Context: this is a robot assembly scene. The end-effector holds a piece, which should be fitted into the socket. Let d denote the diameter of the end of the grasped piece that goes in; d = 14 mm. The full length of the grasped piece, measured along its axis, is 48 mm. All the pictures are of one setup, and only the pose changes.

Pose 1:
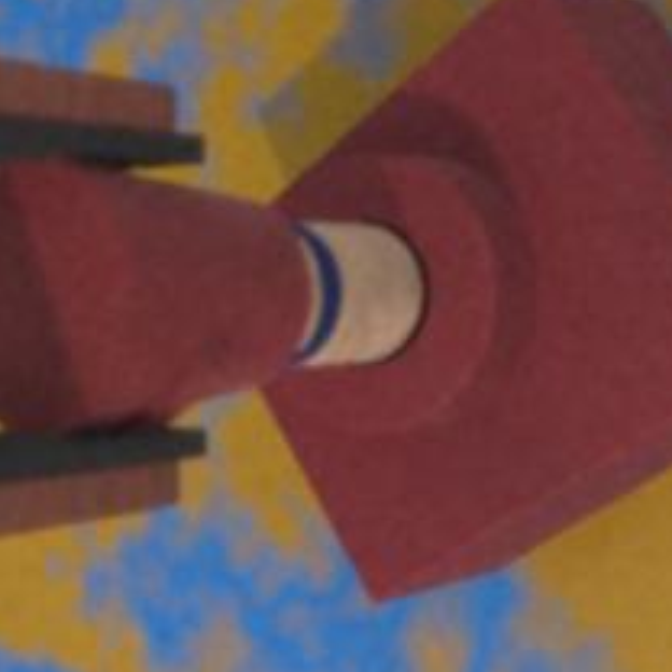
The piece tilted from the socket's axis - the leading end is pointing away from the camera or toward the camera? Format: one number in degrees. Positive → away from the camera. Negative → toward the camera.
0.0
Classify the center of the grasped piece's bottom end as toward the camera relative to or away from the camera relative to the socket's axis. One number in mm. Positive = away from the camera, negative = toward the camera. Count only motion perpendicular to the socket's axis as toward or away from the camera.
0.0
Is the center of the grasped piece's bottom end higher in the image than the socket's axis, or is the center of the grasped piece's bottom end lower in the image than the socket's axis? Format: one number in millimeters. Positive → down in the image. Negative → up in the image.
0.0
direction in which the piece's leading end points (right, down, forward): [0.71, -0.06, 0.70]
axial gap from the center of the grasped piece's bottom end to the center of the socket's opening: 0.1 mm

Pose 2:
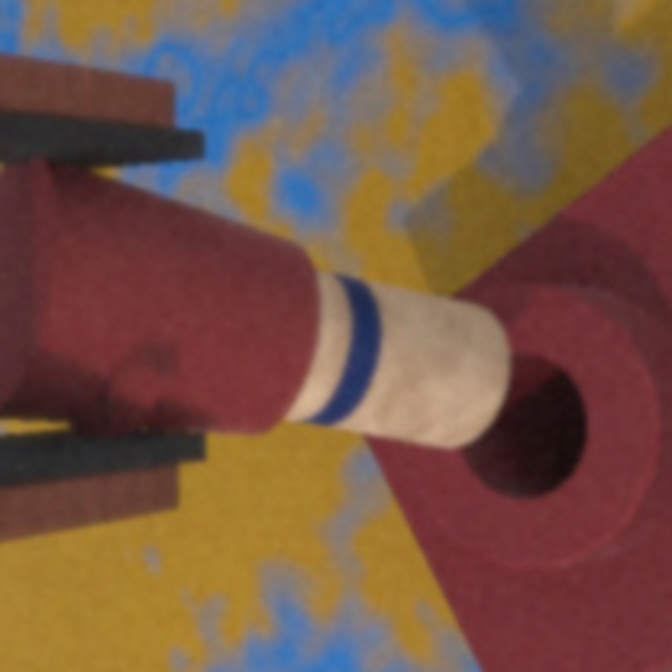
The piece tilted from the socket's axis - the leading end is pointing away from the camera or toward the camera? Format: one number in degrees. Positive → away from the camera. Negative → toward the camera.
-17.9
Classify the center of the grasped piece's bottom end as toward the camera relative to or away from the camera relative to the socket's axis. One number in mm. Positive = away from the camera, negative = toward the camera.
-0.4
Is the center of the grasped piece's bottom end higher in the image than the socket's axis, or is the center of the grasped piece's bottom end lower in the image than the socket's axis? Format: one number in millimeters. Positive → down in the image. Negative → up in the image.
-5.0
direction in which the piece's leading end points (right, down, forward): [0.91, 0.15, 0.38]
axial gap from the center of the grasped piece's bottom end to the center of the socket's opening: 10.6 mm
